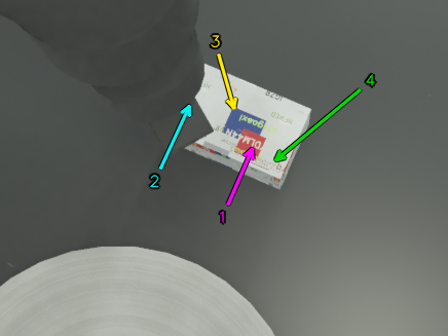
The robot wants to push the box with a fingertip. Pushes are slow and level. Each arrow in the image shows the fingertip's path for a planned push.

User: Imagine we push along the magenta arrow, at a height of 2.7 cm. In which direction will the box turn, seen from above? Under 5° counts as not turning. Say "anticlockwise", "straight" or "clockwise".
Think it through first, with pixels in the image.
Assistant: The push goes from [228, 203] to [252, 149].
In the image, it goes mostly up.
The center of mass is at [237, 125].
The push's line passes right of the center of mass.
Pushing up, right of the center of mass, turns it counterclockwise.
Answer: anticlockwise
